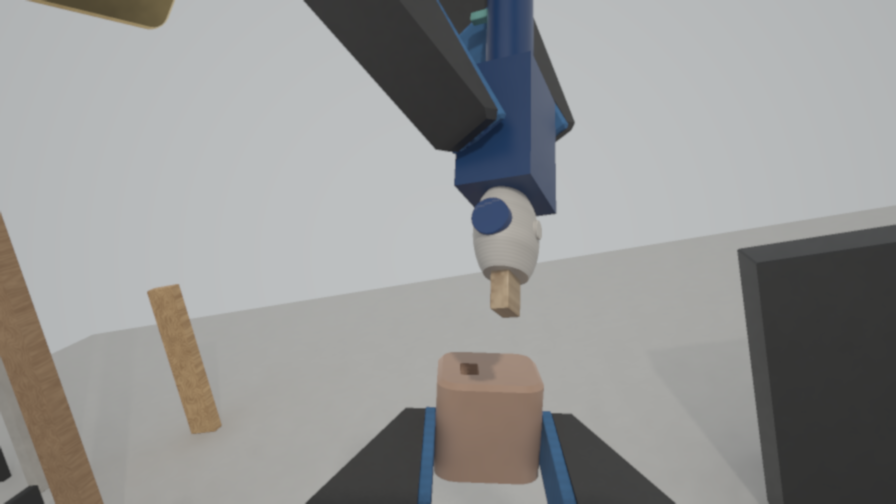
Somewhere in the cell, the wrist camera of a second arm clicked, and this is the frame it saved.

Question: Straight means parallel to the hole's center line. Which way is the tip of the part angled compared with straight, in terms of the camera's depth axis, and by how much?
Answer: Toward the camera, 29.5°

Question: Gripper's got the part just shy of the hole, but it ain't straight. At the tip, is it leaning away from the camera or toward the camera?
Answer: Toward

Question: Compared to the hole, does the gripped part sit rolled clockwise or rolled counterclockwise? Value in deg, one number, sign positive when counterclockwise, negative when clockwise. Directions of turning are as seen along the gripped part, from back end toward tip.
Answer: -24.6

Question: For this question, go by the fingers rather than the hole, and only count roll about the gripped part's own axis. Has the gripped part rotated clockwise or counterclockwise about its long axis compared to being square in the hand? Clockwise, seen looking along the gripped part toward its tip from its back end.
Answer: Counterclockwise

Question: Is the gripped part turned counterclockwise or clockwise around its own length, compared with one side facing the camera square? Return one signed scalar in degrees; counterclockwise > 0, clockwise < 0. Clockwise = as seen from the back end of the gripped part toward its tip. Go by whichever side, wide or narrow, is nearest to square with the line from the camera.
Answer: -18.9

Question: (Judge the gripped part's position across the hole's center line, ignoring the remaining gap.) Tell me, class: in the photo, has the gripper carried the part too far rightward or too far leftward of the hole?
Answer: It has carried it too far rightward.

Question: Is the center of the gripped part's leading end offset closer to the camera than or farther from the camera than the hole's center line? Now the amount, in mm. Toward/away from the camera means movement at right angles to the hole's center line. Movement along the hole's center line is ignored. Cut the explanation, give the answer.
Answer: Closer, 23 mm

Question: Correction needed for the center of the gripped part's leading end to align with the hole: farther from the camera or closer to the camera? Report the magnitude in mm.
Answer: Farther, 23 mm

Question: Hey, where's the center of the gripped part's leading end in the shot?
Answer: (505, 312)

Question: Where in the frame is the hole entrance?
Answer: (469, 368)

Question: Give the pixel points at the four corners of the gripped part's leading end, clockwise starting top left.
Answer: (489, 308), (508, 307), (520, 317), (502, 318)

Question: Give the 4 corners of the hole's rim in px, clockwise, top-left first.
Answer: (459, 362), (477, 363), (479, 375), (460, 374)

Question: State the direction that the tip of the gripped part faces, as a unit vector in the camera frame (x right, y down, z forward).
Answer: [-0.05, 0.94, -0.34]

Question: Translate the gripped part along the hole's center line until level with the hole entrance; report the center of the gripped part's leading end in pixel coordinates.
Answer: (499, 433)

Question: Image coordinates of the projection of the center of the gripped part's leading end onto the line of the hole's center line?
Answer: (473, 275)

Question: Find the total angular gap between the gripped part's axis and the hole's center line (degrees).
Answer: 29.5°

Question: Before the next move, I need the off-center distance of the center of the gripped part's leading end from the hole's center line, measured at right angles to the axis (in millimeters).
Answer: 23 mm
